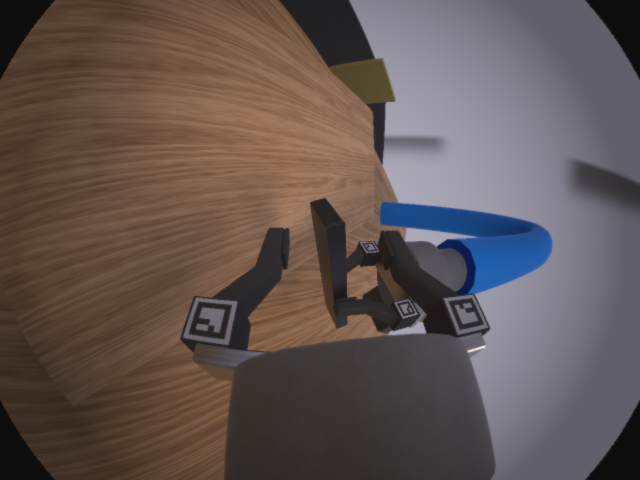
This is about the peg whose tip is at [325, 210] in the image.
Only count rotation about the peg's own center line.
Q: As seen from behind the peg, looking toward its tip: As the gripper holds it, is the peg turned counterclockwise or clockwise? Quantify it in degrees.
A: clockwise, 5°

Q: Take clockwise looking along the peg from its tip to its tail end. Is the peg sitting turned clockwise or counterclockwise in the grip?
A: counterclockwise

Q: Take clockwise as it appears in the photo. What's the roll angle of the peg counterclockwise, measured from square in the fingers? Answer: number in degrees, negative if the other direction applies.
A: 5
